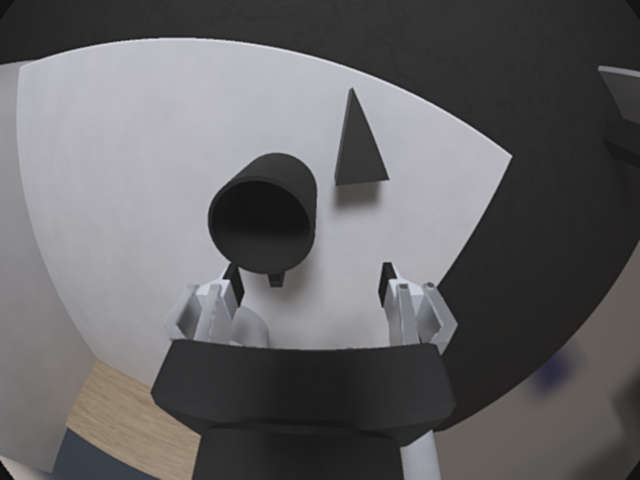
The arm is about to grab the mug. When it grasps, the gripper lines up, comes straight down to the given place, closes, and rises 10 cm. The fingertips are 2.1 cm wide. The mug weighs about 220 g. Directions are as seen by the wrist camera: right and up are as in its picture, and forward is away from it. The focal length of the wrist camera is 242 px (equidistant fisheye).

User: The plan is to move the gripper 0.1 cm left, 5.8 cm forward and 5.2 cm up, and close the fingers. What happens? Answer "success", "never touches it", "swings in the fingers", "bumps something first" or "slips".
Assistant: success

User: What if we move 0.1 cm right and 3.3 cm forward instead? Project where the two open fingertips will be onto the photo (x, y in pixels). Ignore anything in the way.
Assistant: (256, 271) and (370, 270)

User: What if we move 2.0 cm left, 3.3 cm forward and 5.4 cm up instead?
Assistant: (231, 201) and (342, 197)

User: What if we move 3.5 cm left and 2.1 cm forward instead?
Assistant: (206, 271) and (321, 273)

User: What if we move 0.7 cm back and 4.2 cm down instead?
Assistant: (242, 344) and (379, 345)

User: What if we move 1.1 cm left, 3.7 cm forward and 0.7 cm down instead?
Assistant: (244, 279) and (354, 279)

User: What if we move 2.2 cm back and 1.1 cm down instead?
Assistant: (230, 304) and (389, 304)

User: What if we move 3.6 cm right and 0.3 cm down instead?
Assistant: (298, 284) and (432, 280)

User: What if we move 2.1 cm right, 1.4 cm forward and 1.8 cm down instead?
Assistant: (279, 301) and (403, 298)
